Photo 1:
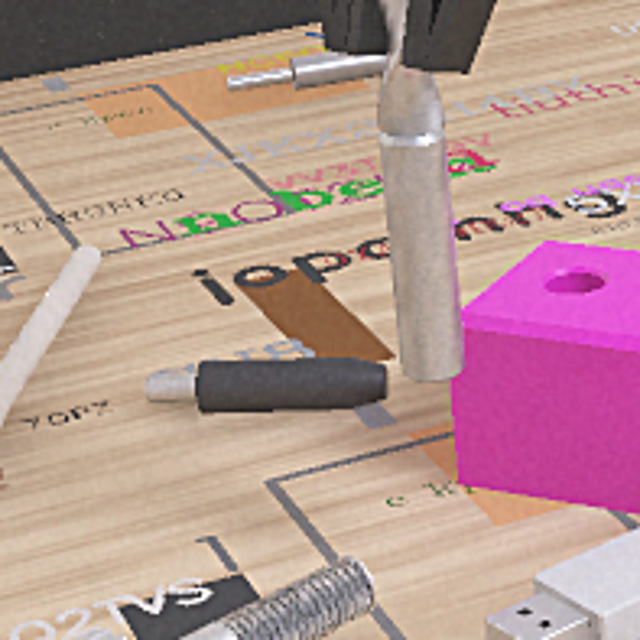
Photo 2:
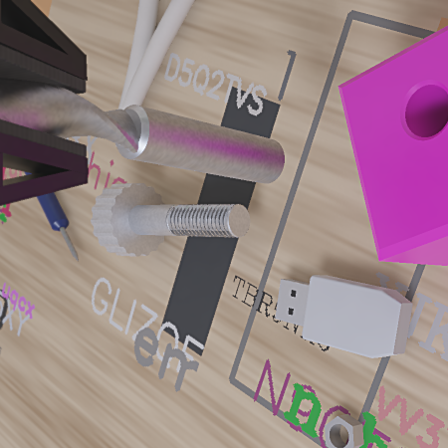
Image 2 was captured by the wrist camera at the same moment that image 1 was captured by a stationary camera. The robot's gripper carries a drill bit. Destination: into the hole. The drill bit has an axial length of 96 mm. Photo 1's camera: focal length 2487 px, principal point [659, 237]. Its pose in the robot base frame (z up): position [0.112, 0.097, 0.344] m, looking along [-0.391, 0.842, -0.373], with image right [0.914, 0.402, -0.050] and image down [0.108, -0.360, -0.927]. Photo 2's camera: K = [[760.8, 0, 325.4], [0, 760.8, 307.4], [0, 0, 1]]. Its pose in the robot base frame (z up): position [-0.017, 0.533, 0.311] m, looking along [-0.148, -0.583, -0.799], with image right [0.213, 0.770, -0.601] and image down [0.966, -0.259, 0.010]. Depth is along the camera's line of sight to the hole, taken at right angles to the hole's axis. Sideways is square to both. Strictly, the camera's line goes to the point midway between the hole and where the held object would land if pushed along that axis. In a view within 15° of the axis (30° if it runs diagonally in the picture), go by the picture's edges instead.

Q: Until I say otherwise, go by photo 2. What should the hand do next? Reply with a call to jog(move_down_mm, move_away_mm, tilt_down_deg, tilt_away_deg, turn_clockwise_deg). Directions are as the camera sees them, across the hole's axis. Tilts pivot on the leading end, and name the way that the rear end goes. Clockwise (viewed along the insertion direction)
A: jog(-20.5, -38.4, 0, 0, 0)
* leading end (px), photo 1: [434, 372]
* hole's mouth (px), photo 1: [574, 280]
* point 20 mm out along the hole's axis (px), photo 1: [567, 177]
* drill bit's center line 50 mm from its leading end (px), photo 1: [407, 89]
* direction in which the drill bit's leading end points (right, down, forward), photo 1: [0.05, 0.93, 0.37]
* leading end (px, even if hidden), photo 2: [270, 162]
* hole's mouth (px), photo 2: [425, 110]
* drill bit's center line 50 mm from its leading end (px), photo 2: [99, 124]
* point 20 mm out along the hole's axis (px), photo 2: [373, 89]
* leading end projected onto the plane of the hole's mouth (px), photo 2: [271, 162]
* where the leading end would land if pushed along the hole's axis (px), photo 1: [434, 373]

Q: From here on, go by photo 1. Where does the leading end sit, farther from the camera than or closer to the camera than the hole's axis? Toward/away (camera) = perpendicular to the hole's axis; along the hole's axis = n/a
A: closer
